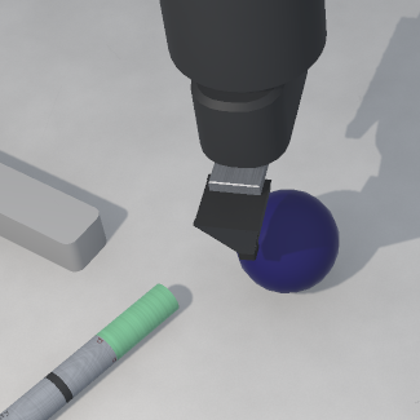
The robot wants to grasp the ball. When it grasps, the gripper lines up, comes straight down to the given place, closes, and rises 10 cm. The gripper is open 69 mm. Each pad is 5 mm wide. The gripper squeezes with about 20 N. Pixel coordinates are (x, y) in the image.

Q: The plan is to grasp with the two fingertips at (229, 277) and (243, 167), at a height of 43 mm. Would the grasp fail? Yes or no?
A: Yes
